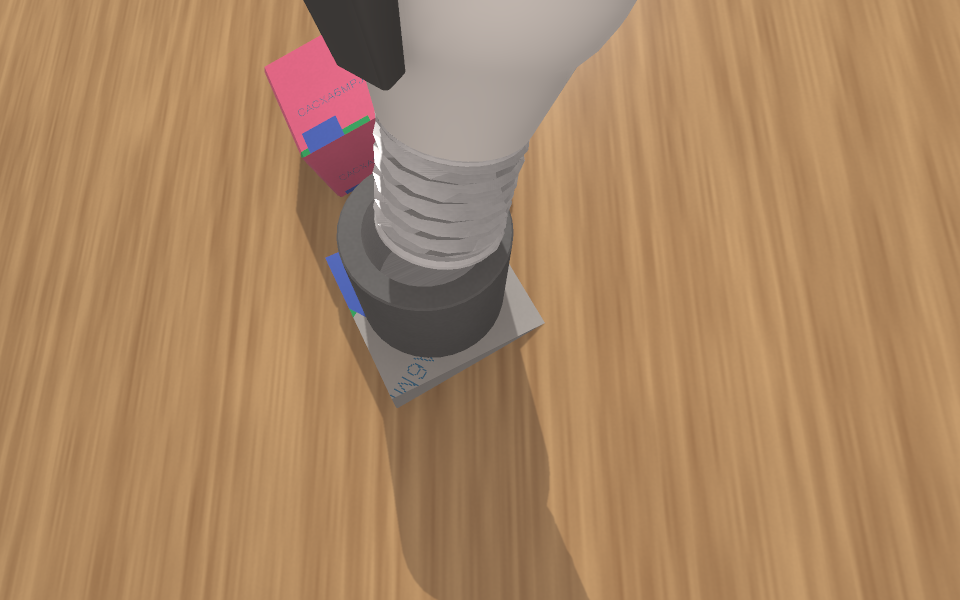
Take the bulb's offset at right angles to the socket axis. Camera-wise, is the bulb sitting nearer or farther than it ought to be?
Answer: nearer
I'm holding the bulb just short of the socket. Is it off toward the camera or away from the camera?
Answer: It's off toward the camera.
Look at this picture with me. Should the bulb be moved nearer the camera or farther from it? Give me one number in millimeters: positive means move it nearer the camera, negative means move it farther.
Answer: -2.8 mm
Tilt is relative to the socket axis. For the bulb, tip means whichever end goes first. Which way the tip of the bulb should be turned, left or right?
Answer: It should be turned to the right.
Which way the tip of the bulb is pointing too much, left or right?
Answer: It points too much to the left.
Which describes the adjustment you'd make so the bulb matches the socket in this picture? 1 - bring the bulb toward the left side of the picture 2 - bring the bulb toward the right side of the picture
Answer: 1
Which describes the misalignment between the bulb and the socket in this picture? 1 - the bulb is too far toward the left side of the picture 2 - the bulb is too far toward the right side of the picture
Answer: 2
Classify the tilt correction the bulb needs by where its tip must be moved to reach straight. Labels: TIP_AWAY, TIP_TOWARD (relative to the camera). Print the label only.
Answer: TIP_AWAY
